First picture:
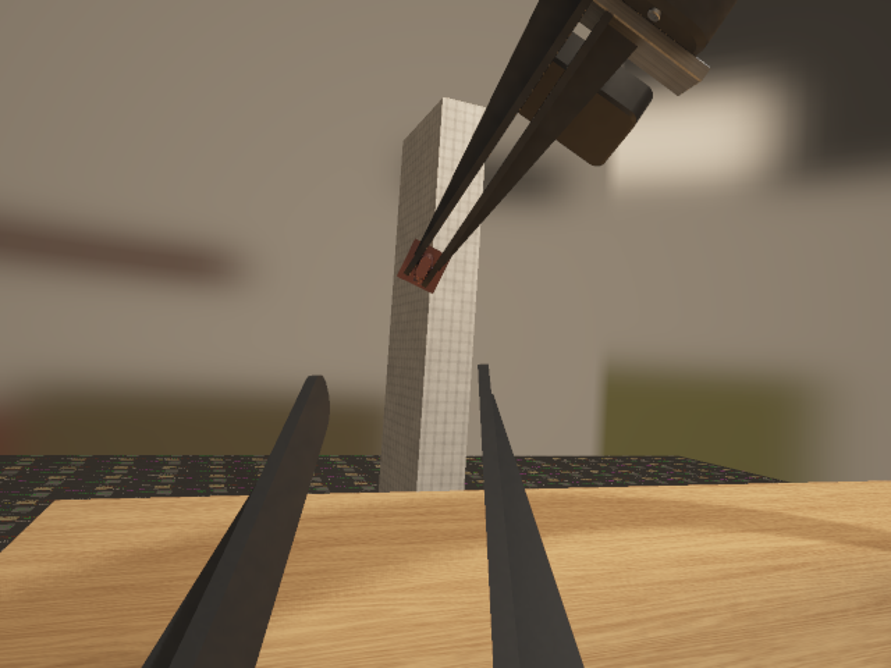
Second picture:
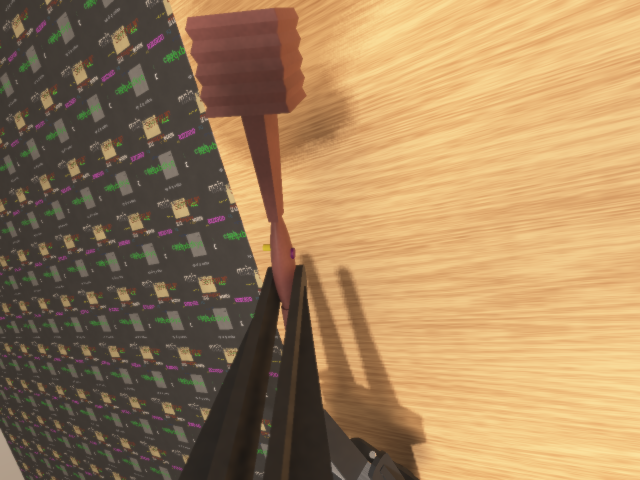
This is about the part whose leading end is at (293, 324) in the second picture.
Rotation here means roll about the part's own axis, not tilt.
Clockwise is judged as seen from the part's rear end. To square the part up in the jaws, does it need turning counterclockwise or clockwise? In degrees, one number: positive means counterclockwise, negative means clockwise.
8

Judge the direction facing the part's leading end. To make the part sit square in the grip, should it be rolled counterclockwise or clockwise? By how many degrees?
clockwise, 8°
